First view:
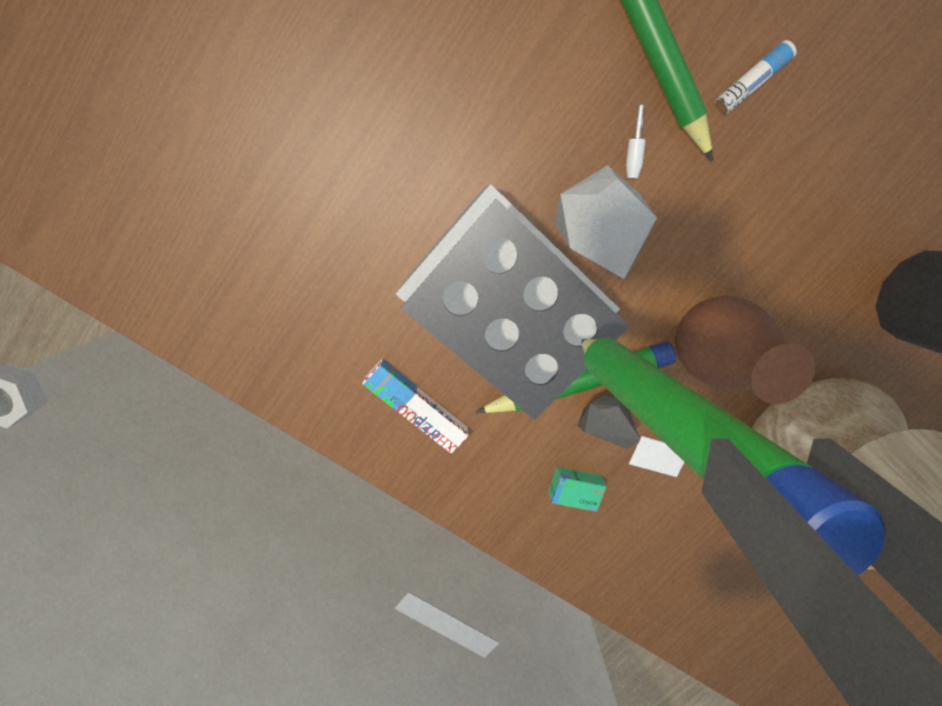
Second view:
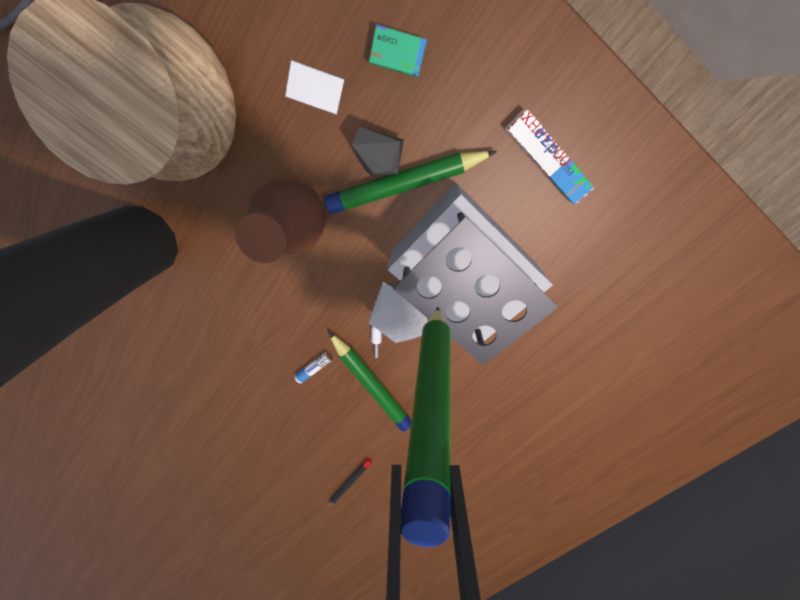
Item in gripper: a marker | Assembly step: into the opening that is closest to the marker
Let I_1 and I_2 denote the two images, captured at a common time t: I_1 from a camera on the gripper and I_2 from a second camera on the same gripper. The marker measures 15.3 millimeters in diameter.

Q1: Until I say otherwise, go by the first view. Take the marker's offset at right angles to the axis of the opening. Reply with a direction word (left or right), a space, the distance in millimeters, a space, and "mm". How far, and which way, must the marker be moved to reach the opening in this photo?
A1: right 5.0 mm
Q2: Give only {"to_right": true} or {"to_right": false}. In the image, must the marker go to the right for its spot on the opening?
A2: {"to_right": true}
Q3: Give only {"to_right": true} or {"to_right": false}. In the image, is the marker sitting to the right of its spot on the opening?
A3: {"to_right": false}
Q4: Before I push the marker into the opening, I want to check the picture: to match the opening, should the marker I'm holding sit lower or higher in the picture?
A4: lower
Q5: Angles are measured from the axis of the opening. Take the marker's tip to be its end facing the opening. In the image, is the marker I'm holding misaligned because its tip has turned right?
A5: No
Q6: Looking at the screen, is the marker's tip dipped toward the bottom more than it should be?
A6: Yes
